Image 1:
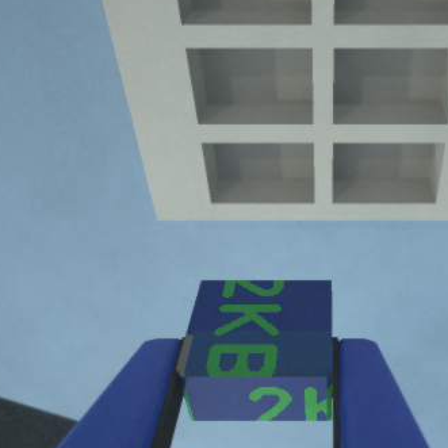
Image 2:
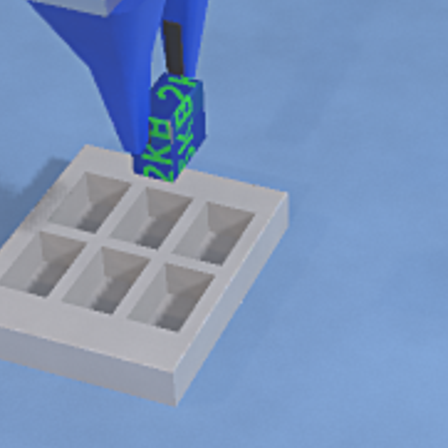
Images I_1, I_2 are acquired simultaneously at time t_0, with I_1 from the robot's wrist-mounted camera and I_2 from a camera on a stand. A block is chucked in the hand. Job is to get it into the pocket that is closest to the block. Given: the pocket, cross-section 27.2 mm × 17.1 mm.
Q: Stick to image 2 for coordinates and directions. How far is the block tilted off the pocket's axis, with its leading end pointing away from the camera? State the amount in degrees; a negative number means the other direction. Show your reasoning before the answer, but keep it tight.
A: If it were straight, the block would be seen about 53° from end-on
It's seen about 53° from end-on
Its back end leans 53 - 53 = 0°
Answer: 0
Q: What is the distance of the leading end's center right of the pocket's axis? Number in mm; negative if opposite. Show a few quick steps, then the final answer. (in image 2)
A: Leading end at x=170, y=157, pocket at x=171, y=296
Gap along the axis ≈ 48.1 mm
Pushed straight in, it lands at x=179, y=283
Its miss has a component of 9.2 px right
Scale that way ≈ 3.33 px/mm
Offset = 9.2 / 3.33 = 2.8 mm
Answer: 2.8
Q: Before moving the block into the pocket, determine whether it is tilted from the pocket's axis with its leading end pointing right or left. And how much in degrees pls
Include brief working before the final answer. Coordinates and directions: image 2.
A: Leading end at x=170, y=157
20 mm back along its center line: x=166, y=100
If it were straight, that would be at x=166, y=100
The difference has a component of 0.0 px right
At about 3.61 px/mm, that's 0.0 / 3.61 = 0.0 mm
Its back end leans asin(0.0 / 20) = 0° that way
Answer: 0°
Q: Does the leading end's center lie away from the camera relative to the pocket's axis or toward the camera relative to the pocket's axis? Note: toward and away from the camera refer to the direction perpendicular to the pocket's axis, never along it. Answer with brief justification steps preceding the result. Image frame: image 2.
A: Image 2: leading end at x=170, y=157, pocket at x=171, y=296
Image 1: leading end at x=269, y=303, pocket at x=260, y=174
Let g be the gap along the axis, d the offset away from image 2's camera, and s the offset to the right in image 2
s ≈ 2.8 mm
In image 2 it looks 39.6 mm out along the axis: 0.74 g + 0.67 d = 39.6
In image 1 it looks 22.1 mm out along the axis: 0.49 g - 0.58 d + 0.65 s = 22.1
Solving: g = 48.3 mm, d = 5.8 mm
Answer: away
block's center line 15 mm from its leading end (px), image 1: x=261, y=366
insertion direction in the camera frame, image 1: [0.00, -0.65, 0.76]
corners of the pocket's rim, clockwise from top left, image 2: x=164, y=262, x=215, y=275, x=178, y=332, x=125, y=318
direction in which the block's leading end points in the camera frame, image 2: [-0.04, 0.77, 0.63]
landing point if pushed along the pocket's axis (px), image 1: x=285, y=174
